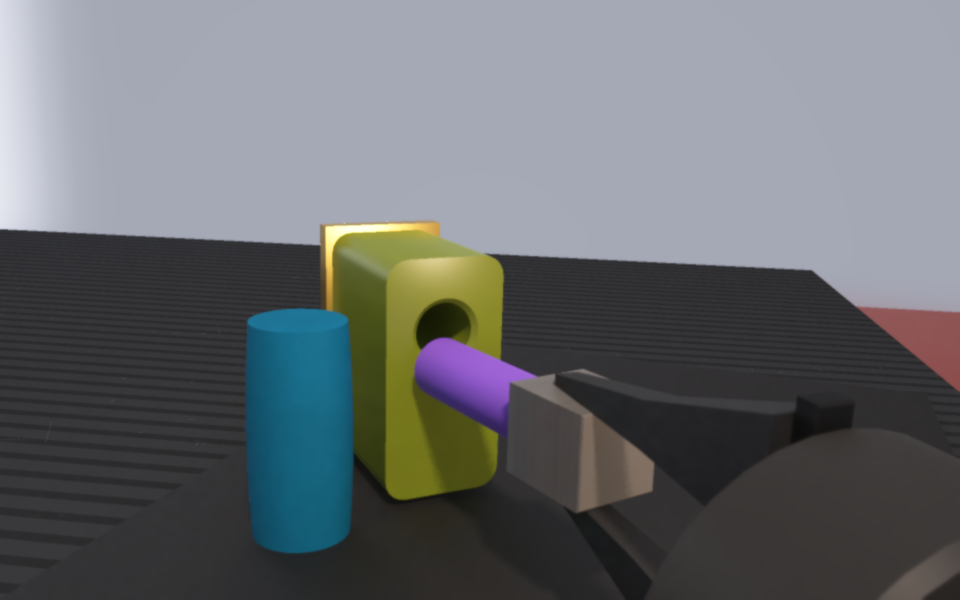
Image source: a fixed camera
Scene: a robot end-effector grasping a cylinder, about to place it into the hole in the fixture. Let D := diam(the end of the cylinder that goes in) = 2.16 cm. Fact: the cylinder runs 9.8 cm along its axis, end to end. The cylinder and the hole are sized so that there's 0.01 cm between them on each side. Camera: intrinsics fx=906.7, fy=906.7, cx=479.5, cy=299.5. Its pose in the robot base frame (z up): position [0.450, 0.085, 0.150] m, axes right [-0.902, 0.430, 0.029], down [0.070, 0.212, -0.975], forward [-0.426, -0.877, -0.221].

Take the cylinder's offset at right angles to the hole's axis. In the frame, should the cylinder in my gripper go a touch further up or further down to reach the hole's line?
up
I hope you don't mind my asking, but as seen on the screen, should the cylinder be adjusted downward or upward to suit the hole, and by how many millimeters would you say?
Upward, 11 mm
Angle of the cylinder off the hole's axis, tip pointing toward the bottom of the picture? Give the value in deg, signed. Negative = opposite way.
0
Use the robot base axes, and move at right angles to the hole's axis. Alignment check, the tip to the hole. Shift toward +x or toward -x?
-x
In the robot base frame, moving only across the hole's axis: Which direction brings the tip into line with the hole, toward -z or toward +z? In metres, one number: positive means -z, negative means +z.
-0.011
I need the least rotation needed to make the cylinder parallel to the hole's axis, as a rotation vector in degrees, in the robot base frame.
[0, 0, -8]
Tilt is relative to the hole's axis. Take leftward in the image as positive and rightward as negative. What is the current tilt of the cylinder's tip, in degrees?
8°
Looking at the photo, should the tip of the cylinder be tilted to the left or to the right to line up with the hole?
To the right.
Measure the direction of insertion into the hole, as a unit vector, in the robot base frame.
[0.00, -1.00, 0.00]
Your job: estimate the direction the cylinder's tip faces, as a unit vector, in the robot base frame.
[0.13, -0.99, -0.01]
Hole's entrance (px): (445, 333)
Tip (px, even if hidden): (437, 365)
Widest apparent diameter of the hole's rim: 60 px
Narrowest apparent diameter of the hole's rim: 53 px
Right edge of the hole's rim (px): (473, 329)
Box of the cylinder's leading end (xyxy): [416, 342, 458, 389]
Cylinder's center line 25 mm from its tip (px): (475, 384)
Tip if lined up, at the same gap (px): (448, 334)
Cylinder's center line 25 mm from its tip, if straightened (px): (466, 386)
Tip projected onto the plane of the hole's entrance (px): (435, 363)
